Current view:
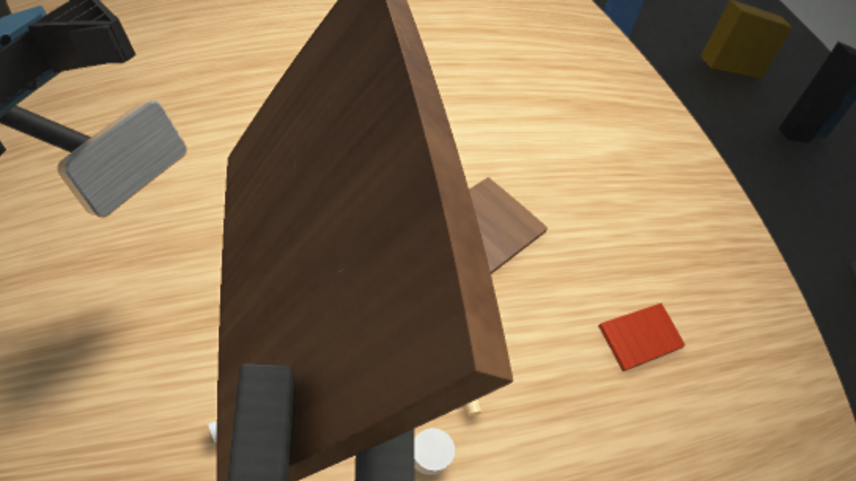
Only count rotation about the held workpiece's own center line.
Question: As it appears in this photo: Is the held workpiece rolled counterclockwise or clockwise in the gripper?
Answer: Clockwise

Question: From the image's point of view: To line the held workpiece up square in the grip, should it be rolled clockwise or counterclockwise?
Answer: Counterclockwise

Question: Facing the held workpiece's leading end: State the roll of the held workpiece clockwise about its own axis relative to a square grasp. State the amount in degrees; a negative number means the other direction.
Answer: -31.1

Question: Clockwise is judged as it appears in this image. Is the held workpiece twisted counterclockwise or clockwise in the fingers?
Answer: Clockwise
